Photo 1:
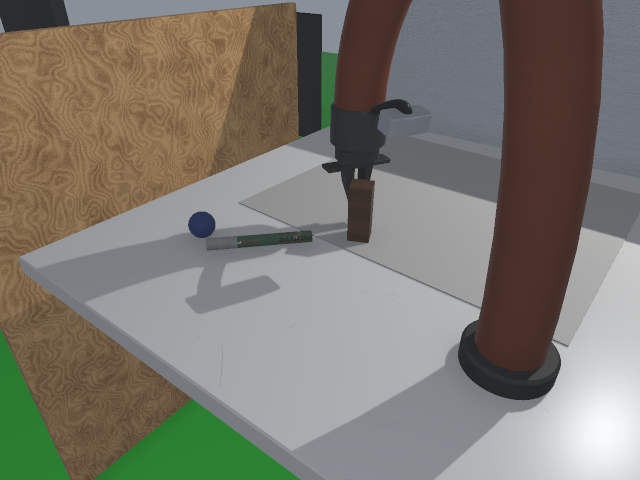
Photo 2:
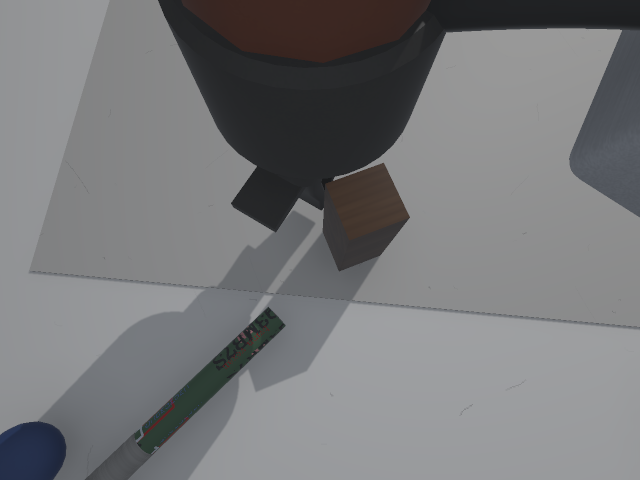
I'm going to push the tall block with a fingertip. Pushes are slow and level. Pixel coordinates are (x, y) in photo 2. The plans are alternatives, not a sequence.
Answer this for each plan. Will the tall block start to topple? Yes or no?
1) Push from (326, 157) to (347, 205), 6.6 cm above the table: Yes
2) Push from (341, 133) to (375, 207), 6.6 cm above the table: Yes
